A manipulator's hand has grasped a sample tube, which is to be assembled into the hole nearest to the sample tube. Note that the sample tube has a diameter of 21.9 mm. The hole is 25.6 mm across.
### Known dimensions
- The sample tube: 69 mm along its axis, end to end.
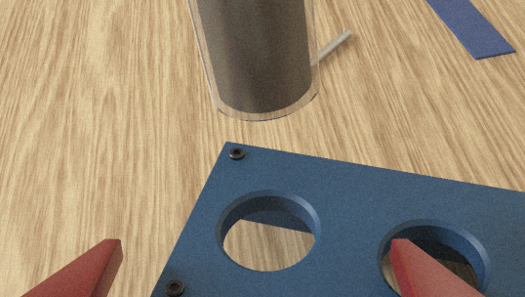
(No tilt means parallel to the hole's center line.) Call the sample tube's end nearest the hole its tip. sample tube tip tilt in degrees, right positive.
5

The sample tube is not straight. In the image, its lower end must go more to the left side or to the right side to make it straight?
left

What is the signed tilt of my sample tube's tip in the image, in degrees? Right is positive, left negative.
5°

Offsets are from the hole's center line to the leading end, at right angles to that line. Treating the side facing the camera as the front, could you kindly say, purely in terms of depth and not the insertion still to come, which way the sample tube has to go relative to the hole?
Toward the back

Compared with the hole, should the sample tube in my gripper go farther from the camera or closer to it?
It should go farther from the camera.

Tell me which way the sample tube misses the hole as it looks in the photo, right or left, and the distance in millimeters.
Right, 1.6 millimeters

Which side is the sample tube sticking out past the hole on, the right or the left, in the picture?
right

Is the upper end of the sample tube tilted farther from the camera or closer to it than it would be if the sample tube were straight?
farther

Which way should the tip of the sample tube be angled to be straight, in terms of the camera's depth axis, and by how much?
Away from the camera, 7°
